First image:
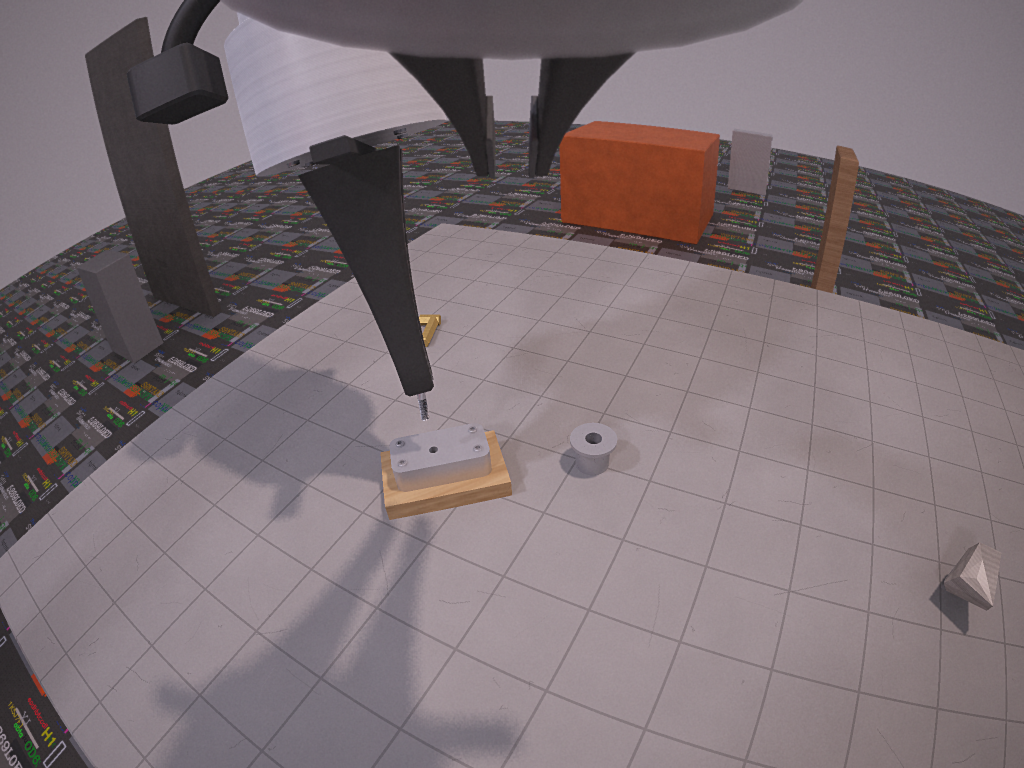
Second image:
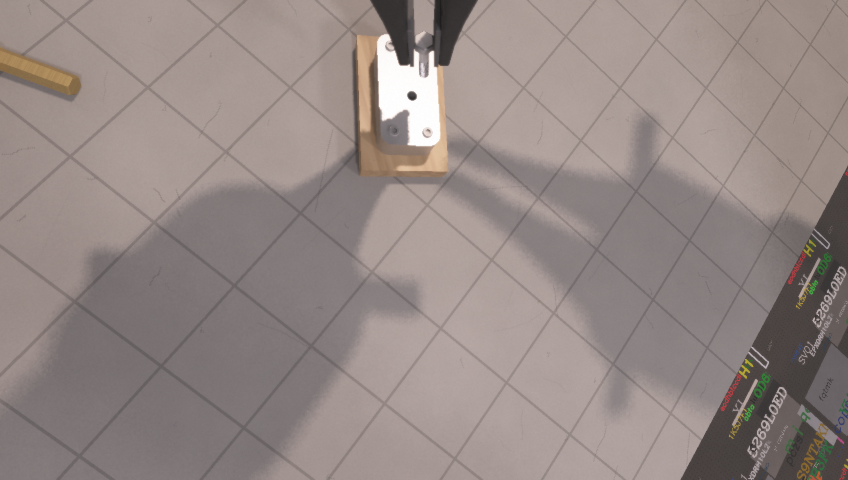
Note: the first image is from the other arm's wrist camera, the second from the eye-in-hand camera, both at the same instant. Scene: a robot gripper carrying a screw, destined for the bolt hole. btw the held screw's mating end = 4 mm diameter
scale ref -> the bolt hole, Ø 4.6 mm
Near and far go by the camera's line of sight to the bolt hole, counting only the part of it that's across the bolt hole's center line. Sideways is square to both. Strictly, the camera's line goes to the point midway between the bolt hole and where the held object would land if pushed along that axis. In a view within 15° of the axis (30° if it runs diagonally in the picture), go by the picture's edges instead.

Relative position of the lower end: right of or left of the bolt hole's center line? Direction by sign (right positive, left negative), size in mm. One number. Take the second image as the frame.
1

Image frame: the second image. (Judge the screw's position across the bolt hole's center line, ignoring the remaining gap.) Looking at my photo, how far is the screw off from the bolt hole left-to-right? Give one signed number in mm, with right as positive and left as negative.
+1 mm

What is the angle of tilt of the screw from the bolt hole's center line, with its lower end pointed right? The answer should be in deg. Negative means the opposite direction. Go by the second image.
12

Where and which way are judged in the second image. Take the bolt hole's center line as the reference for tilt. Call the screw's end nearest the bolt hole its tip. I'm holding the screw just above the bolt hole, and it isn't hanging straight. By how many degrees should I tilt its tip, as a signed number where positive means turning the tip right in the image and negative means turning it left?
-12°

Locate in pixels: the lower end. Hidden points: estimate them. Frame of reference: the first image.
(425, 418)

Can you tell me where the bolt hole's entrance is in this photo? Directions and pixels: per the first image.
(433, 449)

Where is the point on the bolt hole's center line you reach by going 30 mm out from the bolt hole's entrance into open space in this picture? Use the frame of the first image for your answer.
(423, 402)

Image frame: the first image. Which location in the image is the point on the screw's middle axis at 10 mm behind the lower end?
(422, 399)

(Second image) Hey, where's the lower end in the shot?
(424, 73)

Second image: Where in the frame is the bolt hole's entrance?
(412, 95)

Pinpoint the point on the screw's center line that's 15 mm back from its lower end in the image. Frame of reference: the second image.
(424, 50)

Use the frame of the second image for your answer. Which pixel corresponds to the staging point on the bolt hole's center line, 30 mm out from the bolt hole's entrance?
(428, 58)

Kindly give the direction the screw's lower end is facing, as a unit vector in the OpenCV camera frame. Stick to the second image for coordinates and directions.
[0.00, 0.13, 0.99]

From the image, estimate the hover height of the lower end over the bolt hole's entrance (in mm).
21

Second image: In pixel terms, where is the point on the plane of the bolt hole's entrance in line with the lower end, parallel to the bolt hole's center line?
(413, 97)

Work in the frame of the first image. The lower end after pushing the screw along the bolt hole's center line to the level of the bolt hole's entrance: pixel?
(432, 450)
